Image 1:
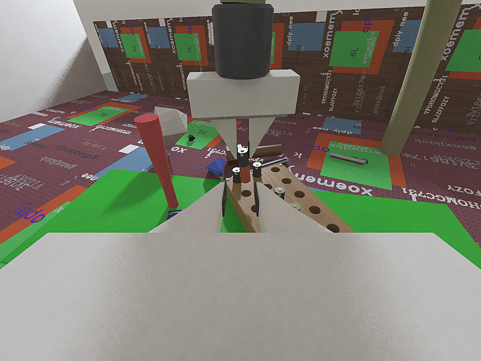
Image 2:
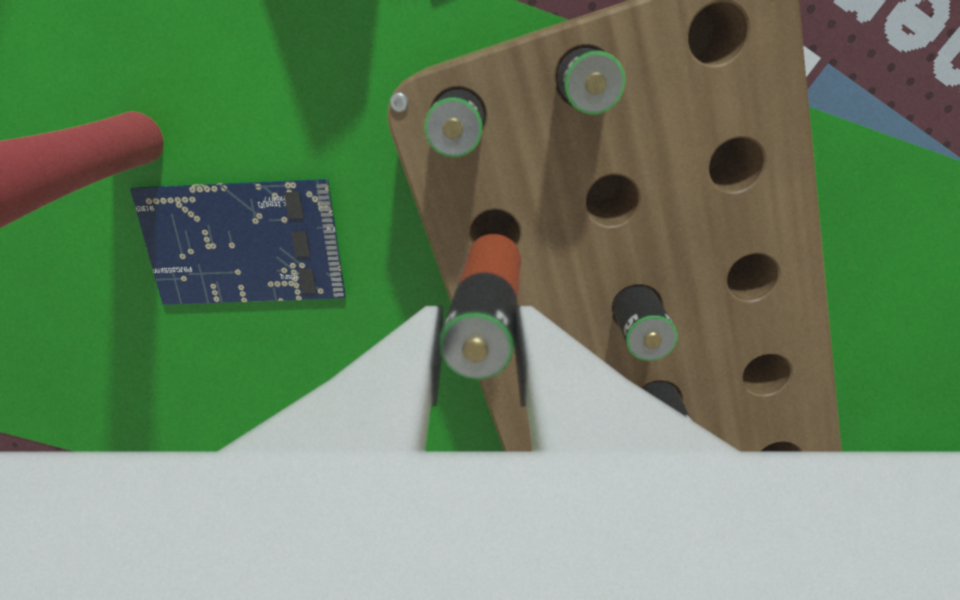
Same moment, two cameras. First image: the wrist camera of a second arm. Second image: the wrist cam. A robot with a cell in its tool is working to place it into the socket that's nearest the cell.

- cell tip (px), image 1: (245, 180)
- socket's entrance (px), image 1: (246, 193)
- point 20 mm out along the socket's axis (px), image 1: (245, 182)
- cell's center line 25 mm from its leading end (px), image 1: (244, 166)
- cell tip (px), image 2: (494, 259)
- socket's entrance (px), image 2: (494, 234)
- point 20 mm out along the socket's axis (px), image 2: (494, 257)
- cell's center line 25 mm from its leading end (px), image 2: (486, 296)
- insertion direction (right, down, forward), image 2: [0.03, -0.41, 0.91]
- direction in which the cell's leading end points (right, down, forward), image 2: [0.09, -0.40, 0.91]
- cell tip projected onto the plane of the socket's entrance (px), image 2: (494, 232)
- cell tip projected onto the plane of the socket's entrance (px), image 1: (246, 192)
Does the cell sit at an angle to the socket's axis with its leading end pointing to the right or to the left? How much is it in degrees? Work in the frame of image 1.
4 deg right
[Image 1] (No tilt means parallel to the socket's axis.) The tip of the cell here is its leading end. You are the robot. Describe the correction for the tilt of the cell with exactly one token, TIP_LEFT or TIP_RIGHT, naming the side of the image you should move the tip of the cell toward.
TIP_LEFT
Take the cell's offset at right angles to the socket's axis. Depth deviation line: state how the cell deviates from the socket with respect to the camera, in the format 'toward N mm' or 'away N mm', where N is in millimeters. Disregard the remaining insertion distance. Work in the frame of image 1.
away 0.8 mm
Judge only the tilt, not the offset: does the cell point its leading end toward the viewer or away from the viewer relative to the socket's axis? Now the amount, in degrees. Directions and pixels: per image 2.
0 deg
